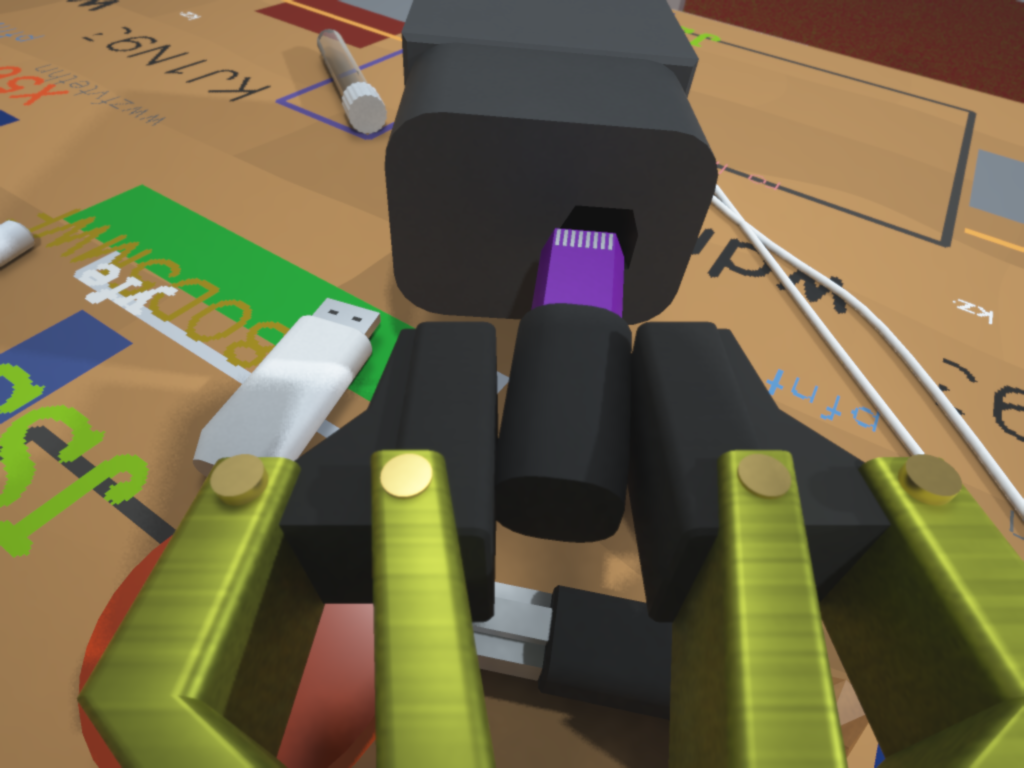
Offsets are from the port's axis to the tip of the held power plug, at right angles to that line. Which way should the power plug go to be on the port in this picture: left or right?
right

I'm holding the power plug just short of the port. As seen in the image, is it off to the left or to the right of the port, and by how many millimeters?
To the left, 2.9 mm

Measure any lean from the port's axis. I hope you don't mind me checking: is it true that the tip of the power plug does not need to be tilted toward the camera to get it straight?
Yes

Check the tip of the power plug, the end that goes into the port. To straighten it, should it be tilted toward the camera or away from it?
Away from it

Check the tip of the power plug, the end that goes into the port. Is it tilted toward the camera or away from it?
Toward the camera

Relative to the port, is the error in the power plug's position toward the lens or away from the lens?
Toward the lens

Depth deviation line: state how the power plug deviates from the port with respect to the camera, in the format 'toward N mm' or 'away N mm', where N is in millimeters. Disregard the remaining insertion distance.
toward 2.4 mm

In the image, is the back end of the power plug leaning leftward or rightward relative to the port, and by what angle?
Leftward, 9°

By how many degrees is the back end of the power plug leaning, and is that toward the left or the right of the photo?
9°, toward the left.

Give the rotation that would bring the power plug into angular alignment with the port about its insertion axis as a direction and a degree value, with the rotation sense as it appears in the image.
clockwise 5 deg
